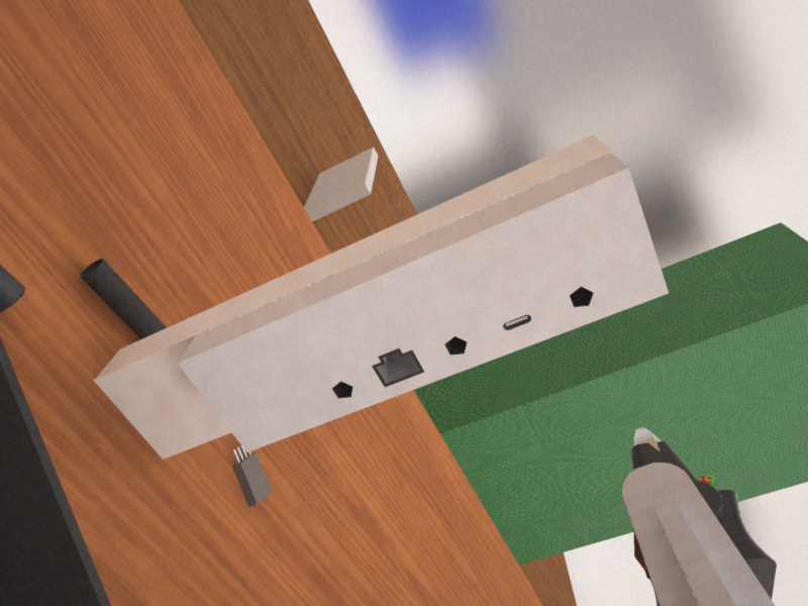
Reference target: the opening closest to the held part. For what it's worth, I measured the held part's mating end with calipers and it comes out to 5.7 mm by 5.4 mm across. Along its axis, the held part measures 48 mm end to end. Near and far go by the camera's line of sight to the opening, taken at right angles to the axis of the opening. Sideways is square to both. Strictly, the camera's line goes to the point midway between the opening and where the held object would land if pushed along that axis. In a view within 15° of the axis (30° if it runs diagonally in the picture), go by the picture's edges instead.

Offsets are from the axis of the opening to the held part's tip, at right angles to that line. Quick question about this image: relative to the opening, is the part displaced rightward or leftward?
It's displaced leftward.

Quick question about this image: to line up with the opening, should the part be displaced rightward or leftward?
It should be displaced rightward.

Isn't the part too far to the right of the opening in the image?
No

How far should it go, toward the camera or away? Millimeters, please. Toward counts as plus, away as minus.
+2.2 mm

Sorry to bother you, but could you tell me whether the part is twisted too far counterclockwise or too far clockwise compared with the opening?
Clockwise

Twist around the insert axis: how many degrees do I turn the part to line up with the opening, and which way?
14.6°, counterclockwise

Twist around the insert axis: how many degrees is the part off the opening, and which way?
14.6°, clockwise
